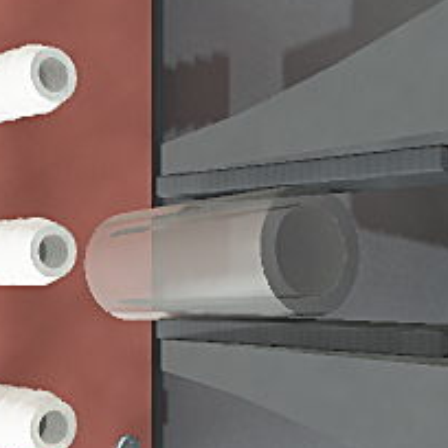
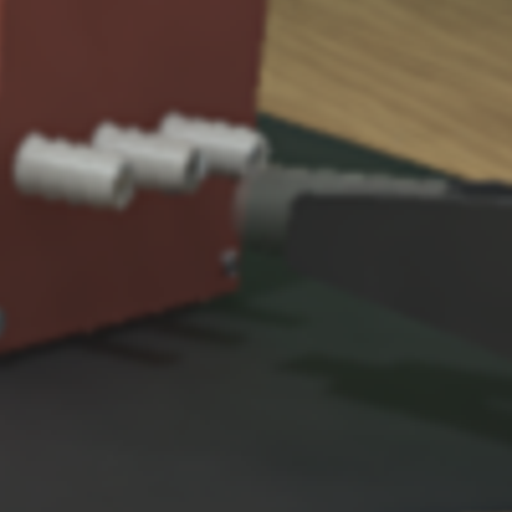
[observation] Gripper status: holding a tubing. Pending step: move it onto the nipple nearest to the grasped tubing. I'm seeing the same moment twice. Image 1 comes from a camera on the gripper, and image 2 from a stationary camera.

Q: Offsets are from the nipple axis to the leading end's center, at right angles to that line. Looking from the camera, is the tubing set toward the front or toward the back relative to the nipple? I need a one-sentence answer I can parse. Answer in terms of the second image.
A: It is set toward the front.
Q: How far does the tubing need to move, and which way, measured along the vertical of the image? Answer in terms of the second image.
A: 3.9 mm toward the top
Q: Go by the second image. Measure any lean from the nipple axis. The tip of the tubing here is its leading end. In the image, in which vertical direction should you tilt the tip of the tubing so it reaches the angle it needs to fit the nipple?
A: Up
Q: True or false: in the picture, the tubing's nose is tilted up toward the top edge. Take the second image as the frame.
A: False
